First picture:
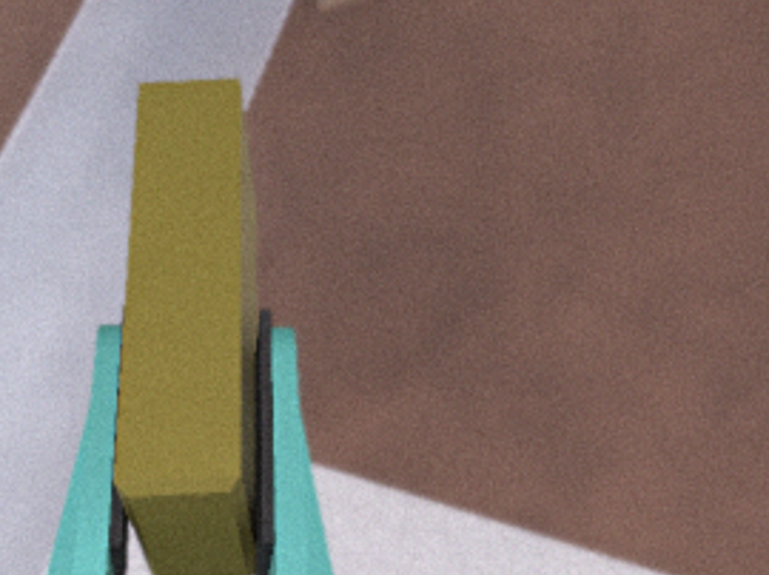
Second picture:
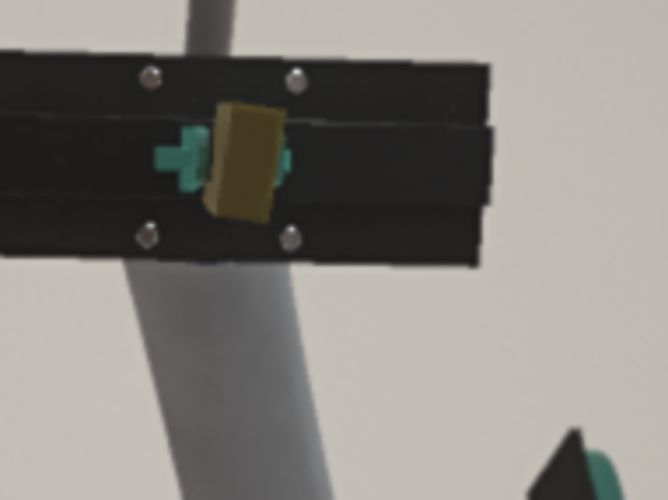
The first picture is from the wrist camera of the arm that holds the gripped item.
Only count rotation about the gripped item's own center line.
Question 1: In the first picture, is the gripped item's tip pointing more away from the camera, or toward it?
away
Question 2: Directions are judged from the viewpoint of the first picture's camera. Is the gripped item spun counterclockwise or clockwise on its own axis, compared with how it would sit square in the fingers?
counterclockwise
